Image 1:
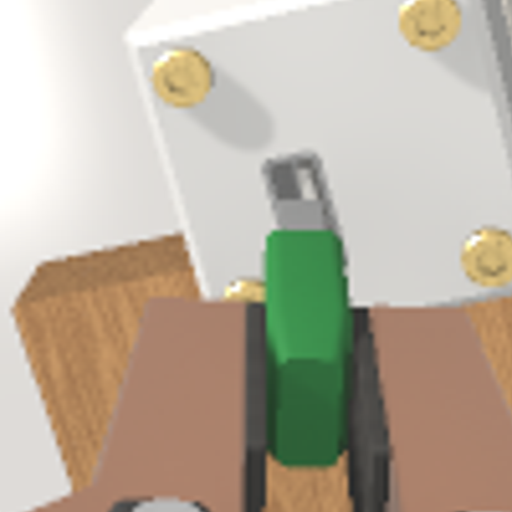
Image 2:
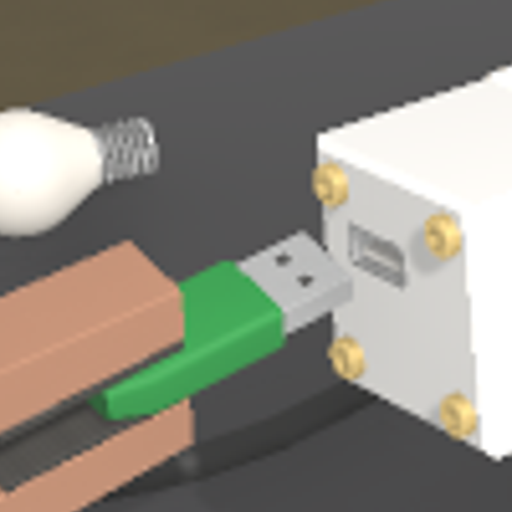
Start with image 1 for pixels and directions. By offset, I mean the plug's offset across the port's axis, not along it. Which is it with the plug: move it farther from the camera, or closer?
Move it closer to the camera, 1.7 mm.
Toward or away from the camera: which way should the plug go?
Toward the camera
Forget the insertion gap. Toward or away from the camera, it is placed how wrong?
Too far away from the camera
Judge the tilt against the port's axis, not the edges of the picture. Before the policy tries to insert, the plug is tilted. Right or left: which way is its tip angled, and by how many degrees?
Left, 7 degrees
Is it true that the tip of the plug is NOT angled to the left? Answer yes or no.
no
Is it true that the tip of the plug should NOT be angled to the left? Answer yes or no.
yes
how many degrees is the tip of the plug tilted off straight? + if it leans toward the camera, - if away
-4°
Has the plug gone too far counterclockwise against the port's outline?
No
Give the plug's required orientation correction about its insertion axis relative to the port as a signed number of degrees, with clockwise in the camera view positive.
-18°
